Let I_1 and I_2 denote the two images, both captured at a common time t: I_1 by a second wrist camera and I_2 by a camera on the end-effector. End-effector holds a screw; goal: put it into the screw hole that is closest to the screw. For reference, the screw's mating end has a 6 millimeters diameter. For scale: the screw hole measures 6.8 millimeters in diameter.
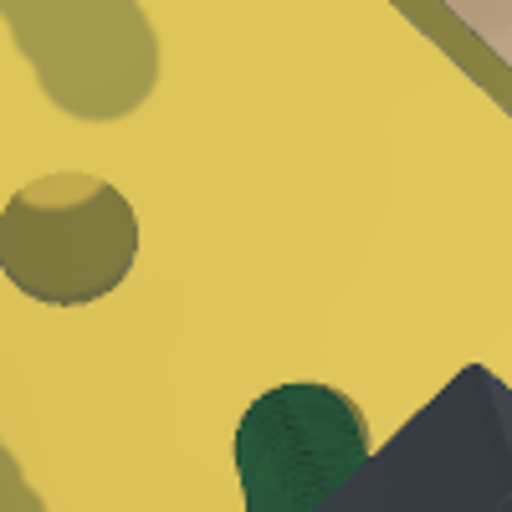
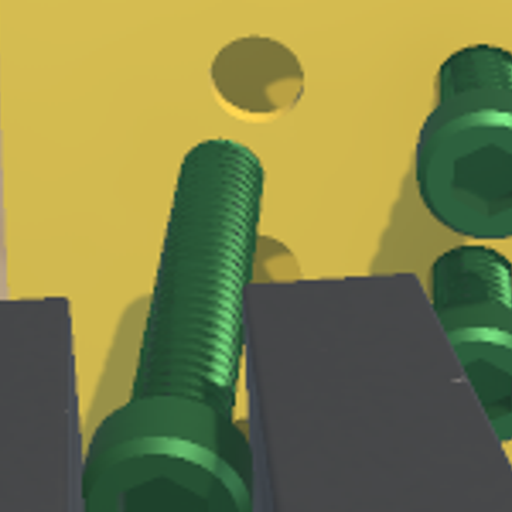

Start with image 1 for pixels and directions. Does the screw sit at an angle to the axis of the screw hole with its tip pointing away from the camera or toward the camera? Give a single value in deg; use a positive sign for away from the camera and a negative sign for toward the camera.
1.6
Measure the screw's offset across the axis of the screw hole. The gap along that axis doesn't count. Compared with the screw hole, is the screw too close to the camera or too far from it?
Too close
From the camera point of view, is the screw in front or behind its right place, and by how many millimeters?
In front, 4 mm
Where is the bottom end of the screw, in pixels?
(296, 440)
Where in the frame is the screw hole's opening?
(302, 446)
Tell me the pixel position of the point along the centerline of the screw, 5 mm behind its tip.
(307, 483)
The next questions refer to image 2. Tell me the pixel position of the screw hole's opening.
(256, 79)
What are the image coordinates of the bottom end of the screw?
(221, 174)
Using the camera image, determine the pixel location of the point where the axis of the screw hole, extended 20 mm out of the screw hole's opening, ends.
(234, 216)
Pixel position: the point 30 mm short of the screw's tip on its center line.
(174, 447)
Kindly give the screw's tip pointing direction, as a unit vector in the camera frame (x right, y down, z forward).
[0.13, -0.38, 0.92]
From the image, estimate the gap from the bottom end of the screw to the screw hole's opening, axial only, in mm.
8 mm
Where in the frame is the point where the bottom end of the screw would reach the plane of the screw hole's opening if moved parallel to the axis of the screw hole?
(231, 123)
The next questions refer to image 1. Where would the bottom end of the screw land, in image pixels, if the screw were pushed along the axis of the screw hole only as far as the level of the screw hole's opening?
(277, 375)
